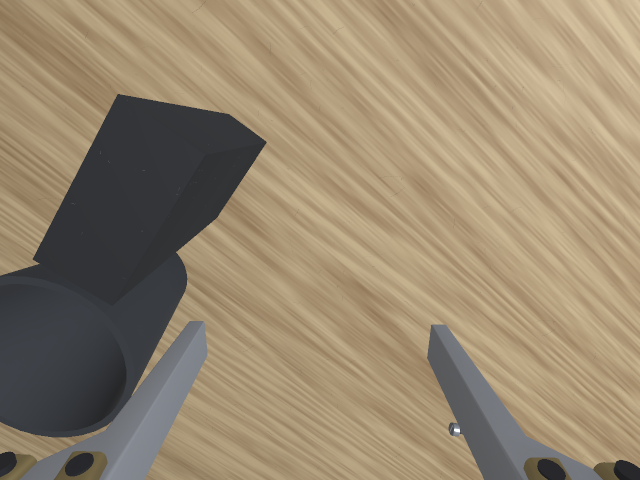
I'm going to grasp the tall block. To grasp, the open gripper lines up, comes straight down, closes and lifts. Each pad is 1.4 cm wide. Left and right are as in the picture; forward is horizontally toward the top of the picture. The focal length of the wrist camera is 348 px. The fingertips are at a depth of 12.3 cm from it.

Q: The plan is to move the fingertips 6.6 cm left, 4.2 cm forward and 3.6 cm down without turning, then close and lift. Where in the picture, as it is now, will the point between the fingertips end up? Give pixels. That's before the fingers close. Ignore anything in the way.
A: (160, 203)

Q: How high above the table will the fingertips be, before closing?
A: 8.2 cm

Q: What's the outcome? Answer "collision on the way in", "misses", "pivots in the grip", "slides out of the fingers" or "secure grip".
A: secure grip
